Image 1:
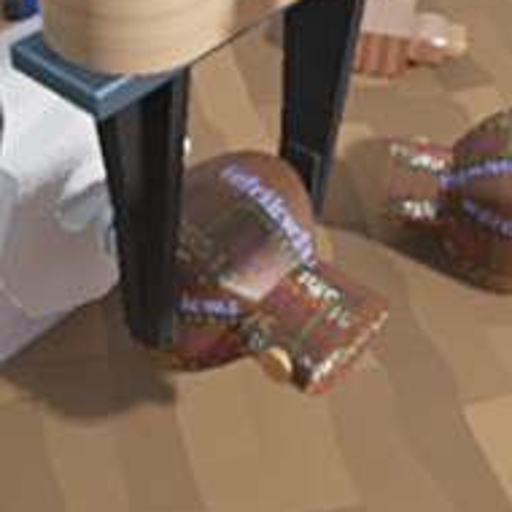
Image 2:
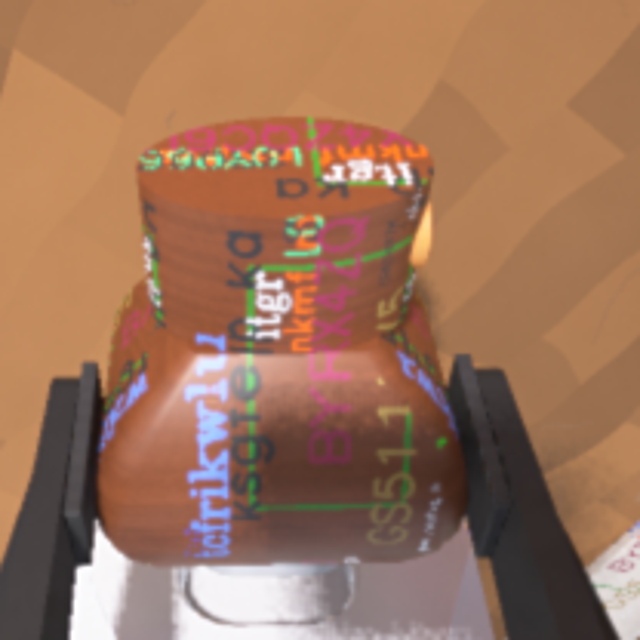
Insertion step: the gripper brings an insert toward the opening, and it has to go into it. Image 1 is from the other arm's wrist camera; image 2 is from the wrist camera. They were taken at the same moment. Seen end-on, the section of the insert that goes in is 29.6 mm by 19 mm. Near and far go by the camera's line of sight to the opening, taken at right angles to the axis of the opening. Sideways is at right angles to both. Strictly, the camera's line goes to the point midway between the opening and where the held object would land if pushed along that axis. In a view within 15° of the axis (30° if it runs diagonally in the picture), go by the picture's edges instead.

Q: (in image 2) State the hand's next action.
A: It's lined up and straight, so slide it straight in.
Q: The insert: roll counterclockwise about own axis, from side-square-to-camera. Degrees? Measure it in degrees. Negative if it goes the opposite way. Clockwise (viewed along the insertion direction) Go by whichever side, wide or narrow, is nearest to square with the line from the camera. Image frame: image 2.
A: 5
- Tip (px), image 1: [134, 205]
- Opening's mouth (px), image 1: [103, 184]
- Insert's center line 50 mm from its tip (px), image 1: [279, 301]
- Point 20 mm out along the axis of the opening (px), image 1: [155, 218]
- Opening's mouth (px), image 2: [267, 571]
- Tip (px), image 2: [270, 531]
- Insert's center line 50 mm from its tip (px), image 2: [279, 308]
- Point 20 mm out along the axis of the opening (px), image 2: [269, 504]
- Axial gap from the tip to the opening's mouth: 12 mm
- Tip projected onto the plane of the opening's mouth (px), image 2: [268, 570]
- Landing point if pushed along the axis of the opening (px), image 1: [102, 185]
